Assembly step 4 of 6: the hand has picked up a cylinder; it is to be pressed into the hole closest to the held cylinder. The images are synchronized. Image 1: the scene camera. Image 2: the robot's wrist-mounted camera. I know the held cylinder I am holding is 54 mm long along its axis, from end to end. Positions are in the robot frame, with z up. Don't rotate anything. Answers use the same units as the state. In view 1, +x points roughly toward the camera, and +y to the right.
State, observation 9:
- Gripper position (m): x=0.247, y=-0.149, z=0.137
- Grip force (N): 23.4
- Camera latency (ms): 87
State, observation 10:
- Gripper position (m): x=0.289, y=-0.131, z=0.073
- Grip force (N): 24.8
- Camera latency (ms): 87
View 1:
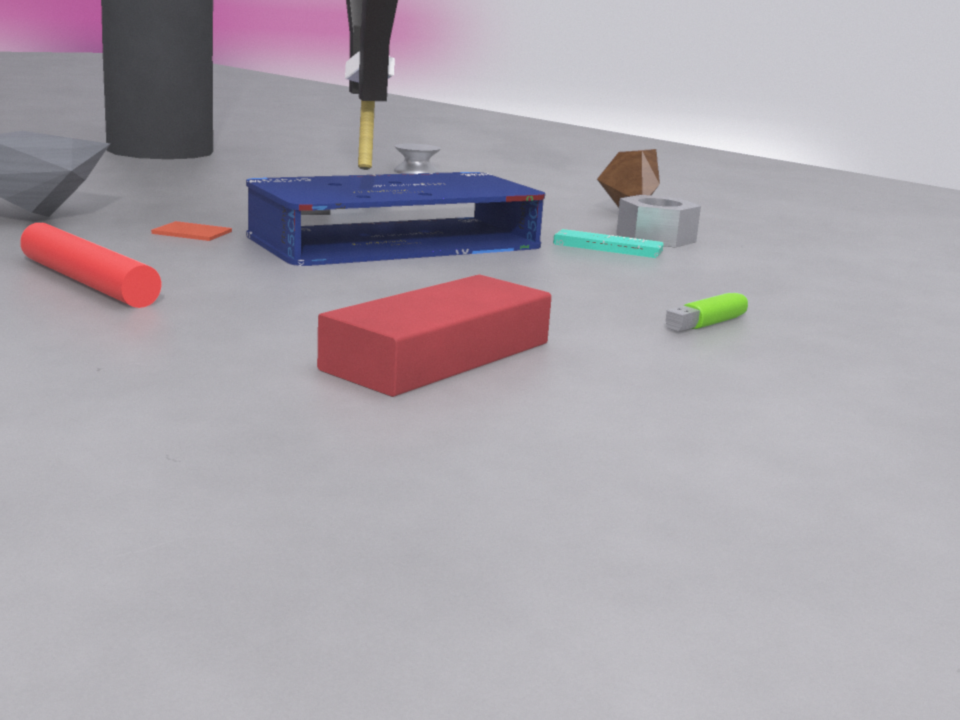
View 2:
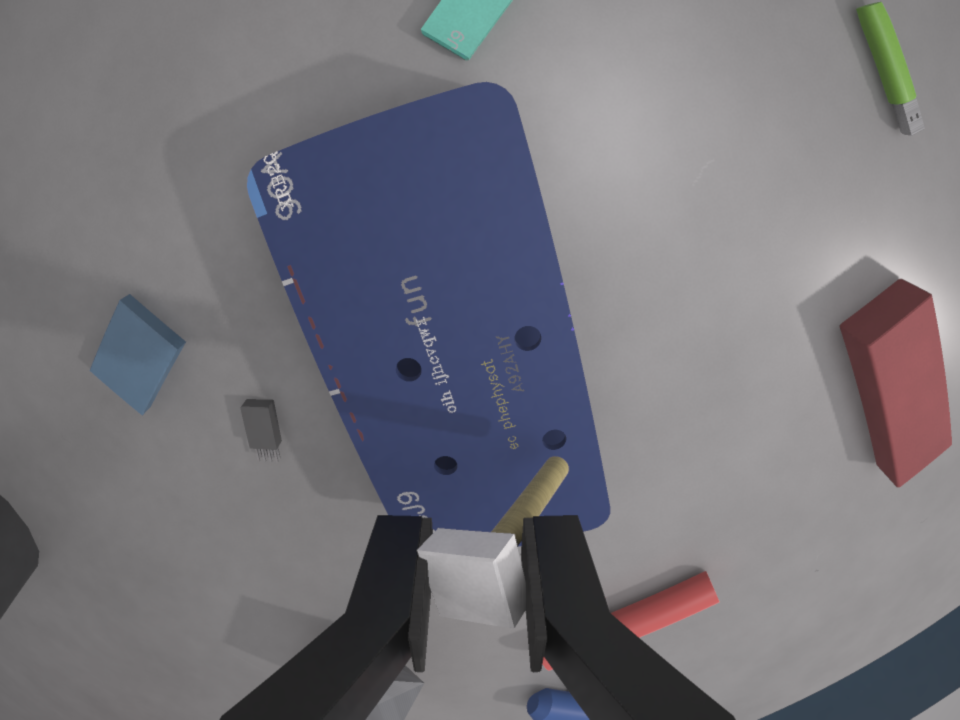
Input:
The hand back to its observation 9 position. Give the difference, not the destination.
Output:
x=-0.042, y=-0.018, z=0.064
